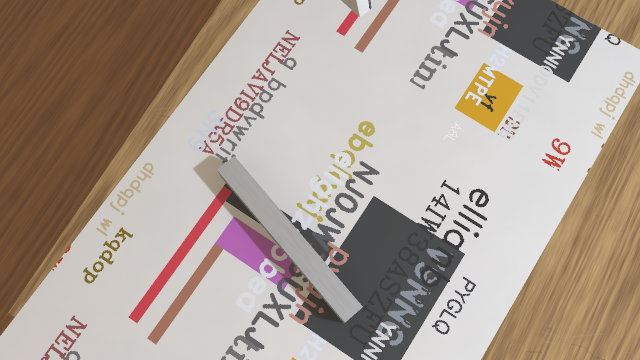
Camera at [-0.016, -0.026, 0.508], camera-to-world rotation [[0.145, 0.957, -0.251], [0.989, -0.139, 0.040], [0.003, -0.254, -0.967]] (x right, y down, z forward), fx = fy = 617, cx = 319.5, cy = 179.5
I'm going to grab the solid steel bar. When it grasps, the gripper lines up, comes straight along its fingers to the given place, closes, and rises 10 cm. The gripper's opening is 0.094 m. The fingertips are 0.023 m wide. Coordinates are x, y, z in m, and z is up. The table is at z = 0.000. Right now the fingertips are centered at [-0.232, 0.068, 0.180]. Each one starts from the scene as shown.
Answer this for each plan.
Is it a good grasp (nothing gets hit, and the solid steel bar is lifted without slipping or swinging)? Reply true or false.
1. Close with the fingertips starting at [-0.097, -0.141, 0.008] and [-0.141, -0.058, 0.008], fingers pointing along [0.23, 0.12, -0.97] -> false
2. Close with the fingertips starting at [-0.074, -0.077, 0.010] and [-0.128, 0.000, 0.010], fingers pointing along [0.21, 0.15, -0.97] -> true
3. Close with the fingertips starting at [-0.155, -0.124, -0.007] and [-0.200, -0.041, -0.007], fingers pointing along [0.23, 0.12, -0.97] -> false
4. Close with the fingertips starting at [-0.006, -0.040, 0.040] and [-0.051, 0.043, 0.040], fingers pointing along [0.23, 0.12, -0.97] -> false
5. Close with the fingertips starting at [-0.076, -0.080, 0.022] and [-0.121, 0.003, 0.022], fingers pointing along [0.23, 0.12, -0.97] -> true
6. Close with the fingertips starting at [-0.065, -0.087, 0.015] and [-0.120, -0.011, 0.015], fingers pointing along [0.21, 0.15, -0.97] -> true
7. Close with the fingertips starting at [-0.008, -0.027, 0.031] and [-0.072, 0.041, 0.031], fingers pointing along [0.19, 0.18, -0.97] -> false
